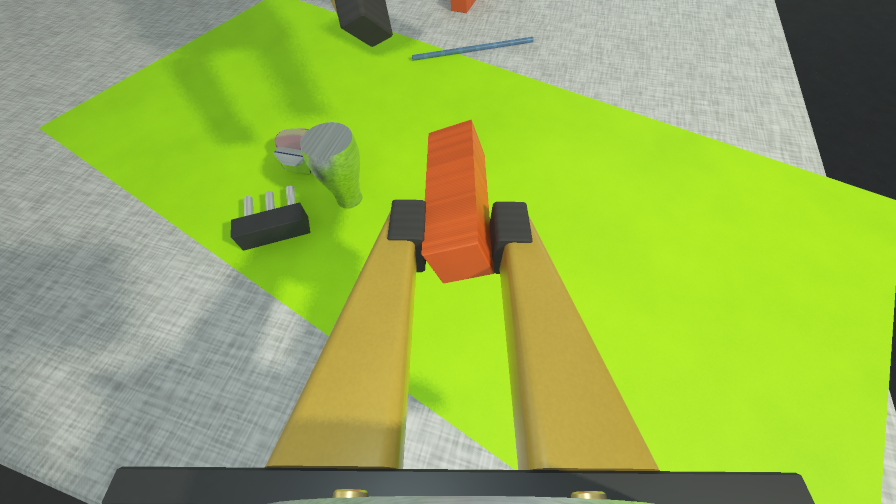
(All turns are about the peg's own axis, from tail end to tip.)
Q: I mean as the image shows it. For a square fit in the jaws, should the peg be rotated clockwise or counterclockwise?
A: Clockwise

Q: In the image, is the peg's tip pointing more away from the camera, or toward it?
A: Away

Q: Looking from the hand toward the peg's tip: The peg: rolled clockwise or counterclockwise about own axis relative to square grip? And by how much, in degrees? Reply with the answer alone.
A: 22° counterclockwise
